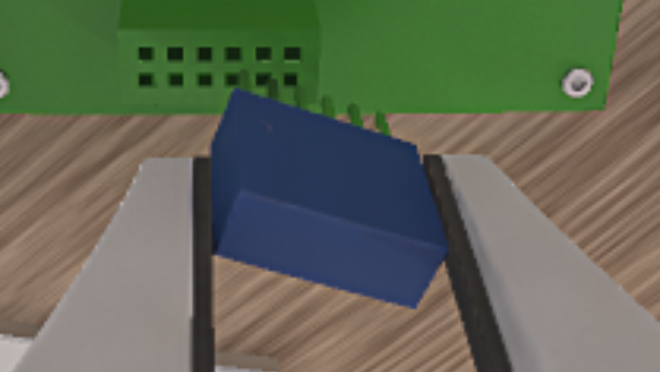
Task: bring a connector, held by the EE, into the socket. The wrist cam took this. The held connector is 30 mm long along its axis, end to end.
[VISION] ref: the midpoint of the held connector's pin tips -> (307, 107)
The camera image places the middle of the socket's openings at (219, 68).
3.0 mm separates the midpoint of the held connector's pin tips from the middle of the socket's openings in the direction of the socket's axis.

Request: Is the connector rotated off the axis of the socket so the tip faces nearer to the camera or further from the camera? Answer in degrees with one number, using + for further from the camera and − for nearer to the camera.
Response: 0
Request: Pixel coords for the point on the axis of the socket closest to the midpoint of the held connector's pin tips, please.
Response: (219, 79)
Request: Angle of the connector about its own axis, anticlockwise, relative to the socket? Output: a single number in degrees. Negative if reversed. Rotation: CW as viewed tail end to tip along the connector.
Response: -20
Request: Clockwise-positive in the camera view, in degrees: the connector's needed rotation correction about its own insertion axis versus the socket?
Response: -20°
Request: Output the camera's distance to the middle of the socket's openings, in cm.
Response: 13.4 cm
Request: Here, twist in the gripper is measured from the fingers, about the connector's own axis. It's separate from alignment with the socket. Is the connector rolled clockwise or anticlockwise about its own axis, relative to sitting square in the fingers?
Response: clockwise
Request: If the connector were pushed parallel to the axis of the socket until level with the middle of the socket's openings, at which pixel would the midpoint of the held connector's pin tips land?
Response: (304, 95)
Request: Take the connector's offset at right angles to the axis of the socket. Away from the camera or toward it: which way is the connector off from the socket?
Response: away
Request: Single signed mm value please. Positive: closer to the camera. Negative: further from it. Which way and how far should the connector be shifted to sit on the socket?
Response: 5.0
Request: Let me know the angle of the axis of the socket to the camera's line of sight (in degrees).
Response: 27 deg
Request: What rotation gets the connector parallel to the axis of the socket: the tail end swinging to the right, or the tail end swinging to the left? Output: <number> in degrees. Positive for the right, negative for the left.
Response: 0
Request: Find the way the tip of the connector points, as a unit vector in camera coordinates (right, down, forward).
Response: [0.00, -0.41, 0.91]
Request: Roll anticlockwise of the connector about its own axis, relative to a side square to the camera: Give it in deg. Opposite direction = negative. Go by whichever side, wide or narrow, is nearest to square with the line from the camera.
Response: -31
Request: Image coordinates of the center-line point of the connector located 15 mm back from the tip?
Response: (318, 174)
